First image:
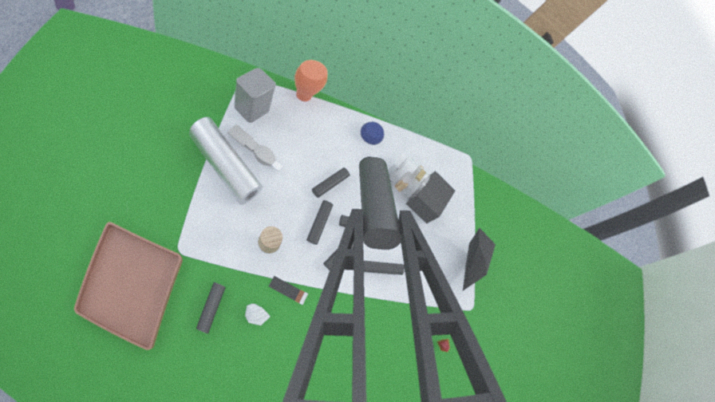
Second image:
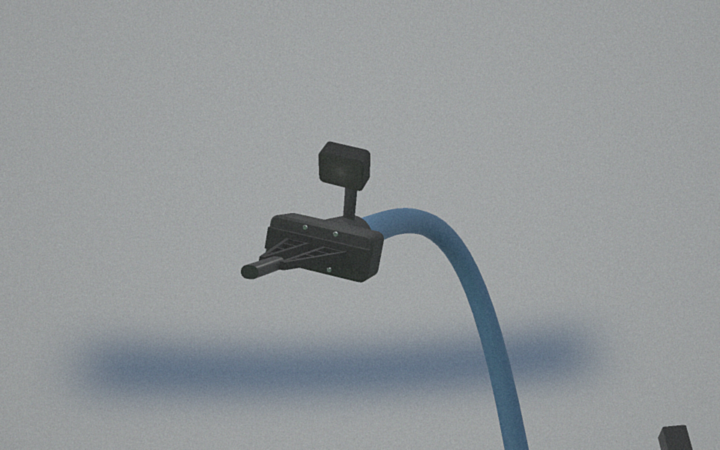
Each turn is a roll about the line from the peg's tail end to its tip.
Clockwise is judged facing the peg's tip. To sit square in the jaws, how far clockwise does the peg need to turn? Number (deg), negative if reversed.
7
